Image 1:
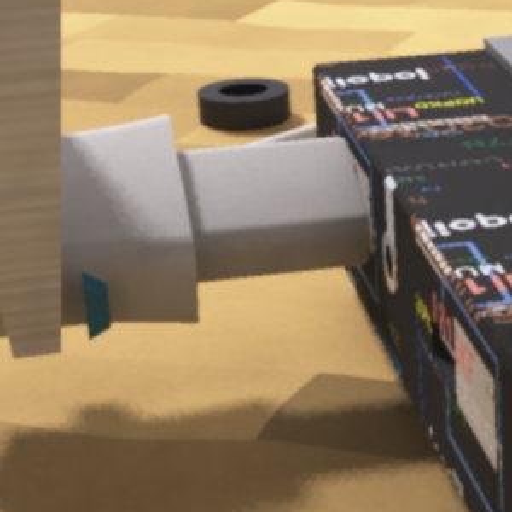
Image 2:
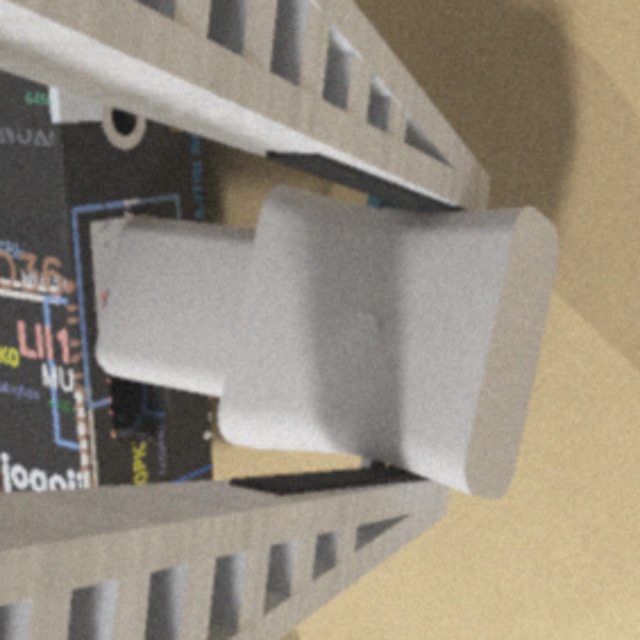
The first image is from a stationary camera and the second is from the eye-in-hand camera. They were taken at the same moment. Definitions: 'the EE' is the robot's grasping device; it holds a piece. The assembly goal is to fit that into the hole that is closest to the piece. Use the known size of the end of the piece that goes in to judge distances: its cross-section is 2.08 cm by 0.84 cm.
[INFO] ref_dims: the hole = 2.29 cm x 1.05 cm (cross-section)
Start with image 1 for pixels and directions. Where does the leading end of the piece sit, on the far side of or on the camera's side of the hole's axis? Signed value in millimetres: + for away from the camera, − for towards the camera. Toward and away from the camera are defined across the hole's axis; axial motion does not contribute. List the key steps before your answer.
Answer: Image 1: tip at [356, 199], hole at [346, 189]
Image 2: tip at [129, 297], hole at [139, 359]
Let g be the gap along the axis, d the offset away from image 1's camera, and s the offset downward in image 1
s ≈ 1.5 mm
In image 1 it looks -1.1 mm out along the axis: 0.99 g + 0.15 d = -1.1
In image 2 it looks -7.7 mm across the axis (down is positive): 0.79 d - 0.61 s = -7.7
Solving: g = 0.2 mm, d = -8.6 mm
Answer: -8.6
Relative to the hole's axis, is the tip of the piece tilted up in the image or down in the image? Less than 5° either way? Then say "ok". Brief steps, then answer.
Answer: Tip at [356, 199]
30 mm back along its center line: [131, 222]
If it were straight, that would be at [131, 222]
The difference has a component of 0.6 px up in the image
At about 7.59 px/mm, that's 0.6 / 7.59 = 0.1 mm
Its back end leans asin(0.1 / 30) = 0° that way
Answer: ok
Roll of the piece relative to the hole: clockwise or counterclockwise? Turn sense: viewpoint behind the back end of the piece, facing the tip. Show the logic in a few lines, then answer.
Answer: Across its tip, its midline runs from [355, 221] to [356, 176]
Matched to the hole, that would run from [357, 227] to [354, 171]
So it's rolled about 23° clockwise
Answer: Clockwise
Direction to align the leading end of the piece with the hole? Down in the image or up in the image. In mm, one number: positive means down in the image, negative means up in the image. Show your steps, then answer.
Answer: Tip at [356, 199], hole at [346, 189]
Gap along the axis ≈ 0.2 mm
Pushed straight in, it lands at [357, 199]
Its miss has a component of 11.2 px down in the image
Scale that way ≈ 7.27 px/mm
Offset = 11.2 / 7.27 = 1.5 mm
Answer: -1.5
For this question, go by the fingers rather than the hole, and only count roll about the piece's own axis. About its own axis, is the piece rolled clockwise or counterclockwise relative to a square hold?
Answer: Clockwise
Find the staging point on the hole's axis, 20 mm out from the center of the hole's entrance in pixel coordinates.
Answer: [203, 203]
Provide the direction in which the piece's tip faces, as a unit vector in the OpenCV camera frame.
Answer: [0.96, -0.11, 0.24]
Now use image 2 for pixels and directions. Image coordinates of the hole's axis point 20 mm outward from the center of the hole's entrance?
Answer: [259, 381]
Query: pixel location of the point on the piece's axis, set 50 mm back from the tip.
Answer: [470, 349]
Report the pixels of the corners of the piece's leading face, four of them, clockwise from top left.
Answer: [125, 214], [165, 232], [134, 376], [92, 365]
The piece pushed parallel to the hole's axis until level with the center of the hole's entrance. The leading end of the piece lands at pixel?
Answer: [128, 296]
